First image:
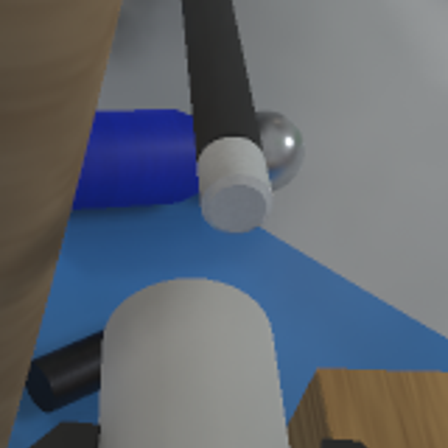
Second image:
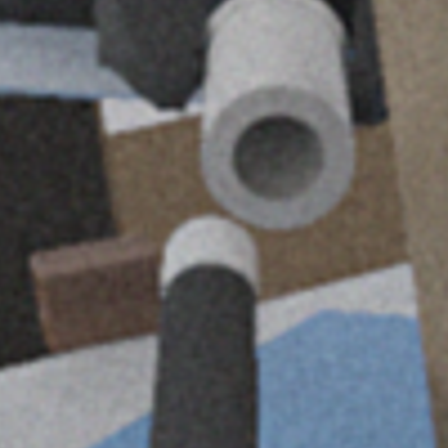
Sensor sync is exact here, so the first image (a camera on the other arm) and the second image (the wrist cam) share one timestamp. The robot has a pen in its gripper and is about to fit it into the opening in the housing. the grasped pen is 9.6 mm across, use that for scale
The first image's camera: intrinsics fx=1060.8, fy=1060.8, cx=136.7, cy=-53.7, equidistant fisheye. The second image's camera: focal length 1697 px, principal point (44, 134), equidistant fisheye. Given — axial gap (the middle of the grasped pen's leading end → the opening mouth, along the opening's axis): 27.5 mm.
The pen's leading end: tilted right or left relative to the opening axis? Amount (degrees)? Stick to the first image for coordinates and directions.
0 degrees
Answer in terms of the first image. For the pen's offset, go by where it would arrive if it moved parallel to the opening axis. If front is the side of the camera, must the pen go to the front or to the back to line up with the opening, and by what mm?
To the front, 1 mm.
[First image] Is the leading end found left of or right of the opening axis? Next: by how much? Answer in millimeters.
Right, 7 mm
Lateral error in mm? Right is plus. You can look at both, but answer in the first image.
7 mm
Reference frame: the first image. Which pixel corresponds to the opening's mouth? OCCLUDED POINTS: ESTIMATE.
(187, 344)
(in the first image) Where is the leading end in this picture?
(237, 208)
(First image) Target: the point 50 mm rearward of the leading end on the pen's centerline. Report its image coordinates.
(213, 46)
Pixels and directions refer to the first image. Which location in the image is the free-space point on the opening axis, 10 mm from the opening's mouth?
(185, 288)
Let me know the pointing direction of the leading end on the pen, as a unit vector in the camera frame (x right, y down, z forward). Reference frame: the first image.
[0.00, 0.34, -0.94]
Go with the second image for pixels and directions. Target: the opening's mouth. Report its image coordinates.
(278, 158)
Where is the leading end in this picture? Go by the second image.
(211, 255)
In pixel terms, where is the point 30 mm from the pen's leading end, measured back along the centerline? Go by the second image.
(205, 396)
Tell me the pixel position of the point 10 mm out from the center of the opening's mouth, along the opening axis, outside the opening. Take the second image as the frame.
(279, 190)
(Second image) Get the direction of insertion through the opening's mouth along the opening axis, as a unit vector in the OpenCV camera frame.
[0.11, -0.35, 0.93]
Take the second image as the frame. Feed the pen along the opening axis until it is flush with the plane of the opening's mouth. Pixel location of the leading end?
(216, 159)
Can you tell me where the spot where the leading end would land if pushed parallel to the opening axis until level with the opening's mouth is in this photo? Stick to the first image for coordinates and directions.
(256, 346)
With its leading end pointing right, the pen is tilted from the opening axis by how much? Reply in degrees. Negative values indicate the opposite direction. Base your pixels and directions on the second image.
0
